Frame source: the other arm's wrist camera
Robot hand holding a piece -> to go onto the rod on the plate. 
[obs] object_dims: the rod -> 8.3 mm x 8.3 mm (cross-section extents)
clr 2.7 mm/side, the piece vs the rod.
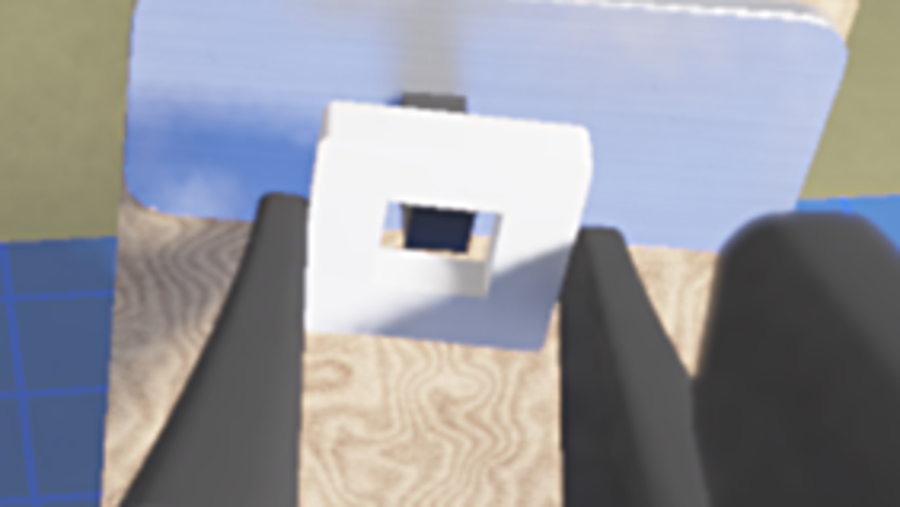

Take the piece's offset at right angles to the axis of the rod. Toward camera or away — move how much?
9.4 mm away from the camera.
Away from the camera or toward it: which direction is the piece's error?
Toward the camera.
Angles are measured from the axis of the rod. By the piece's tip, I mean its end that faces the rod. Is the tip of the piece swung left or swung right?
It's swung right.
